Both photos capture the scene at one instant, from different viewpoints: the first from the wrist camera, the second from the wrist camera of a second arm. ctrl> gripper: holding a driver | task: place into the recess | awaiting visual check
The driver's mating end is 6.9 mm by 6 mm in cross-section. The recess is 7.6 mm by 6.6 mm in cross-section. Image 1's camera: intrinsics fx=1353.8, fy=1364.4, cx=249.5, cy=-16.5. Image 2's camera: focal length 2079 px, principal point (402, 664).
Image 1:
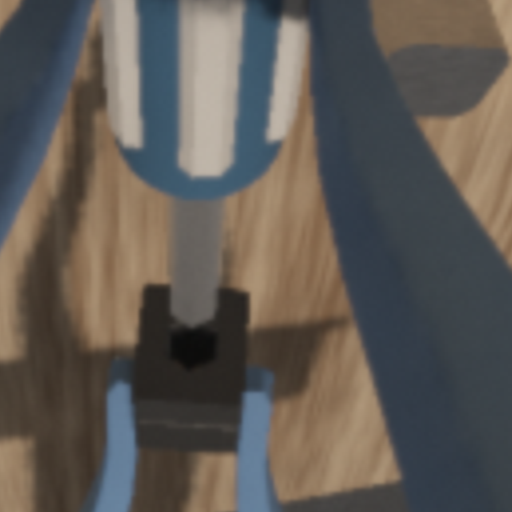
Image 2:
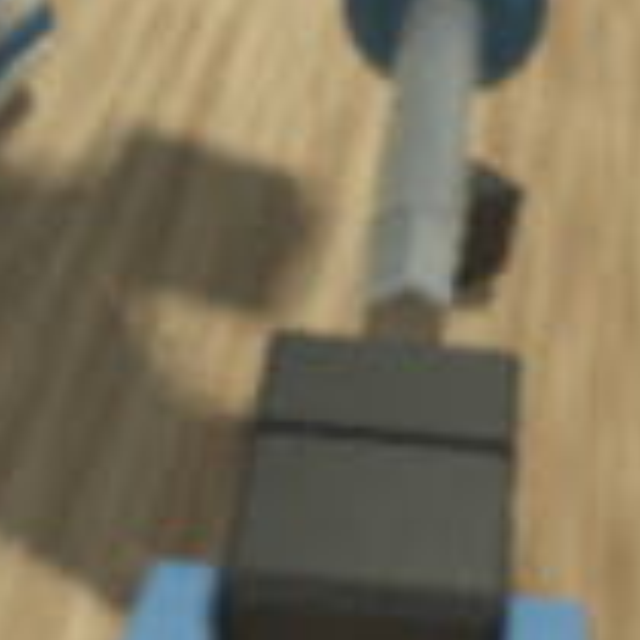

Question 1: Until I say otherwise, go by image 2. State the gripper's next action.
It's lined up and straight, so slide it straight in.
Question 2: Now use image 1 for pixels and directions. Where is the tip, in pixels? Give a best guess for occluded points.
(193, 303)
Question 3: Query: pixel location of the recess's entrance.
(192, 342)
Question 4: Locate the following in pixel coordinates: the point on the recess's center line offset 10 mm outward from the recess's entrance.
(193, 316)
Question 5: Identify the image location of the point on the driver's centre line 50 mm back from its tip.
(199, 117)
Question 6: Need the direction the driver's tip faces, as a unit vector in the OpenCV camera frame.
[-0.05, 0.58, 0.81]
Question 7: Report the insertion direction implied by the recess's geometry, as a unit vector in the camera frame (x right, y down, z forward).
[-0.05, 0.58, 0.81]
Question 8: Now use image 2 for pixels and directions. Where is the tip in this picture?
(403, 324)
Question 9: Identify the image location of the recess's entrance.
(387, 449)
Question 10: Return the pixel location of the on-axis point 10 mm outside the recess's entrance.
(398, 359)
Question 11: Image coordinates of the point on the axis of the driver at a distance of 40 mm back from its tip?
(438, 53)
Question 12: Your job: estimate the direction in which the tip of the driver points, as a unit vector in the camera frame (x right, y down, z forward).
[-0.07, 0.68, -0.73]
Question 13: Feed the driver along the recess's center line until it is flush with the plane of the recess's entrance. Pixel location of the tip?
(387, 449)
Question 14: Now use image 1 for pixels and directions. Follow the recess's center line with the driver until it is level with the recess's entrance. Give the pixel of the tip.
(192, 342)
